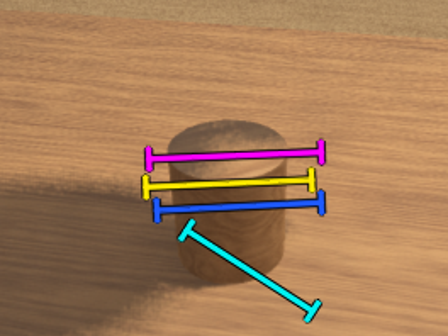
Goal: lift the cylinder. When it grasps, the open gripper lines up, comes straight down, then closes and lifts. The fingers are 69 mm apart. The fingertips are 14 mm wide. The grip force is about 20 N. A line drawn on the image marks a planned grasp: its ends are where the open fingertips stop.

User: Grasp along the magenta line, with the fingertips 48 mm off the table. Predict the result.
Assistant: It's held firmly, and lifts cleanly.
